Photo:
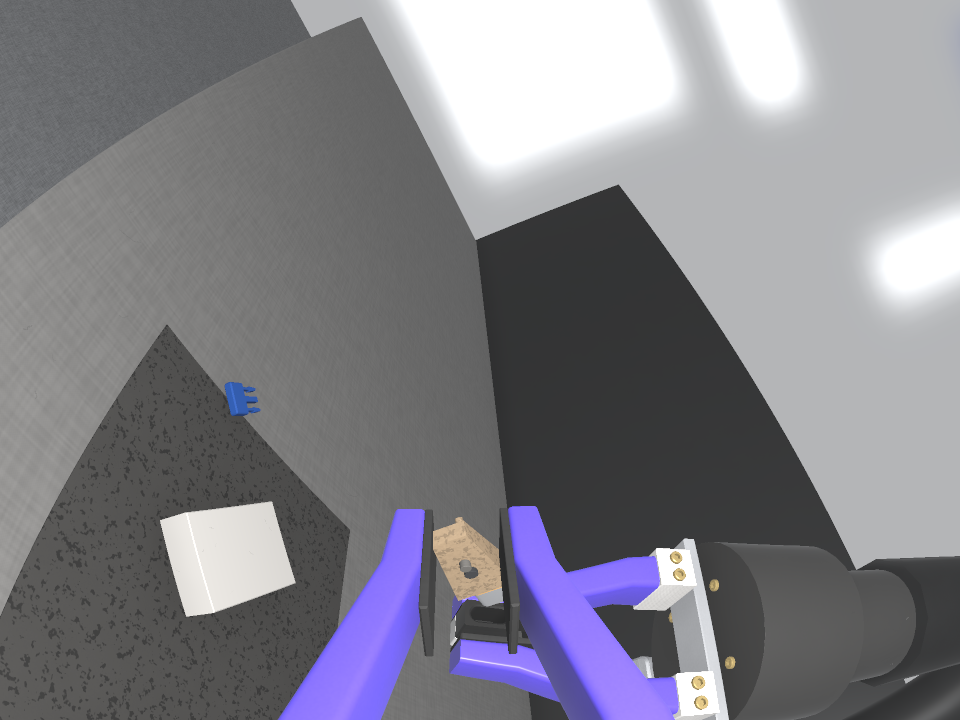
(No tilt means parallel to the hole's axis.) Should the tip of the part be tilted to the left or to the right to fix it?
The tip should be tilted to the left.

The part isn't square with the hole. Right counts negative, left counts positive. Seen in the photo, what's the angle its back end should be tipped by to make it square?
-35.2°

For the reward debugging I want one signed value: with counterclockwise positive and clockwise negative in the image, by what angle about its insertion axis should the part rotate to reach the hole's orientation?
-11.3°

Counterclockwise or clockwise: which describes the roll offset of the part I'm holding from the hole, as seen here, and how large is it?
Counterclockwise, 11.3°.

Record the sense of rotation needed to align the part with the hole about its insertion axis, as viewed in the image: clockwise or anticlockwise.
clockwise

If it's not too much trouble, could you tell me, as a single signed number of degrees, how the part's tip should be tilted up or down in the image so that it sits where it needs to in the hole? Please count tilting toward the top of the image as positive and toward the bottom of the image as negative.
+3.1°

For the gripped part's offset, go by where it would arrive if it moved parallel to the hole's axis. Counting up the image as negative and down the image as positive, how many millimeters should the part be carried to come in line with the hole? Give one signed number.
+2 mm

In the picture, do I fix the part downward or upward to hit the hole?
Fix it downward in the picture.

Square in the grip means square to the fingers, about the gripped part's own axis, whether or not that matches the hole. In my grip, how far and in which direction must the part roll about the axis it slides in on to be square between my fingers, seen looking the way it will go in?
7.5° clockwise
